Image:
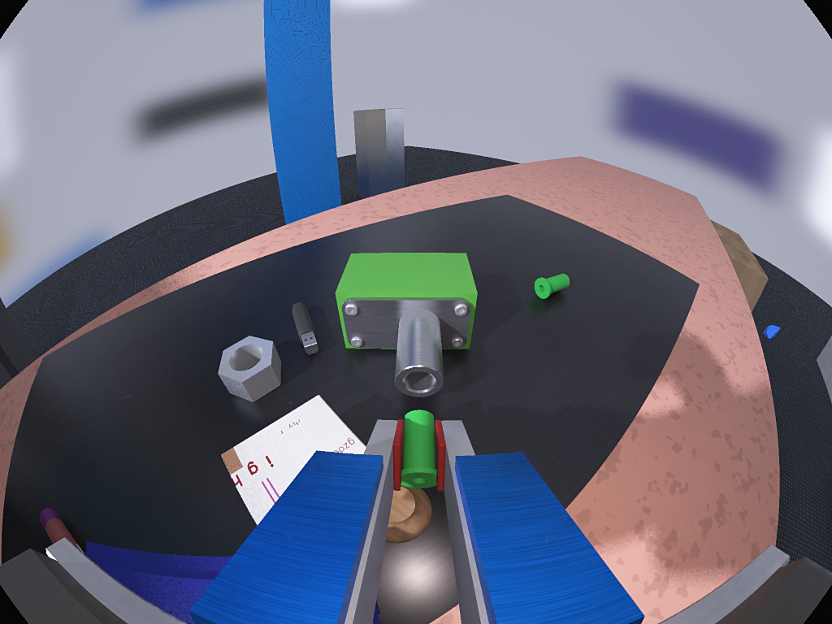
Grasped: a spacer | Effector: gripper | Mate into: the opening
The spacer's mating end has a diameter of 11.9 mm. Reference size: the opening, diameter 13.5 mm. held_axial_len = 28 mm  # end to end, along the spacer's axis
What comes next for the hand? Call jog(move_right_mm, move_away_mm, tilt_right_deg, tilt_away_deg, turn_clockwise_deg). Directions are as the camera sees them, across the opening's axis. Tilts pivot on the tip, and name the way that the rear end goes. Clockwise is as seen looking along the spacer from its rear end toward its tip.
jog(0.0, 0.5, 0, 0, 0)
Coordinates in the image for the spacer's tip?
(419, 418)
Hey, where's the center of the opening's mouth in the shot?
(419, 382)
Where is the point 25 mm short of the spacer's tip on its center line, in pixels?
(419, 474)
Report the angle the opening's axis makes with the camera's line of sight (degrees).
50°
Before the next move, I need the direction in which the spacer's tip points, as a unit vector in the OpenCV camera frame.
[0.00, -0.61, 0.80]
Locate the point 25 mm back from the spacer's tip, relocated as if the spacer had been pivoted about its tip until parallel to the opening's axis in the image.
(418, 474)
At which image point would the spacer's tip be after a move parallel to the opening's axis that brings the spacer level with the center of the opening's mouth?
(419, 382)
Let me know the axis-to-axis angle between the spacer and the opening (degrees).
0°
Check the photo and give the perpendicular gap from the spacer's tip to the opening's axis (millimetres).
0.5 mm
